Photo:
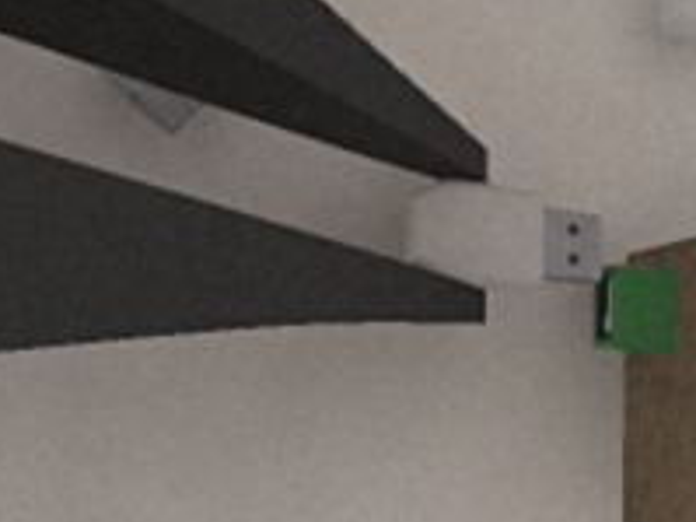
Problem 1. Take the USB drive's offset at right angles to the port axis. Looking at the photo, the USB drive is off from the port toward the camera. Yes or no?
Yes
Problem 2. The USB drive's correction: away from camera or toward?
Away from the camera.
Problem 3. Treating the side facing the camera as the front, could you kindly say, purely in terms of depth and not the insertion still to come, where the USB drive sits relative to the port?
In front of it
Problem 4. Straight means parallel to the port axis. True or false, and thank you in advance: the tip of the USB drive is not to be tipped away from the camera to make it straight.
False
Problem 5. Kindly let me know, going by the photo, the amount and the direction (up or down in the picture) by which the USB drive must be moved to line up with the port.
Down, 10.0 mm
